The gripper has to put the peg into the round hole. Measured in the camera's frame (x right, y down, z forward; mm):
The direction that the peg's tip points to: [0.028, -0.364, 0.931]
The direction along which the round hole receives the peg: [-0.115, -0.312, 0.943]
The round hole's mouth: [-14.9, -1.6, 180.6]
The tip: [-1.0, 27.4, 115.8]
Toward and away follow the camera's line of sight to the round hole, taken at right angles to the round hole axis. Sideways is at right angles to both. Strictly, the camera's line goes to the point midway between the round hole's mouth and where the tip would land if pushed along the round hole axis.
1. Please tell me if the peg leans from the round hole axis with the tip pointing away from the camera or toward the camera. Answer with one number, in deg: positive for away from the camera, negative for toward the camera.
-2
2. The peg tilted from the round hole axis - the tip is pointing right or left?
right
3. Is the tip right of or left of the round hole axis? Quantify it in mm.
right, 4.7 mm
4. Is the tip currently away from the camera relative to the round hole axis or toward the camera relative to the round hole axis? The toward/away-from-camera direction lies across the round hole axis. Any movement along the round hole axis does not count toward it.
away
